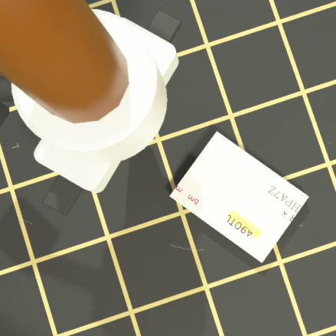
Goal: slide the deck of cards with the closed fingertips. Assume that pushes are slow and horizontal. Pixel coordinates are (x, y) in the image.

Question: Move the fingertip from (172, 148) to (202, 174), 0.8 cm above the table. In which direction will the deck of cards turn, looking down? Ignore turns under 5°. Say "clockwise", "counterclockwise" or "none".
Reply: none
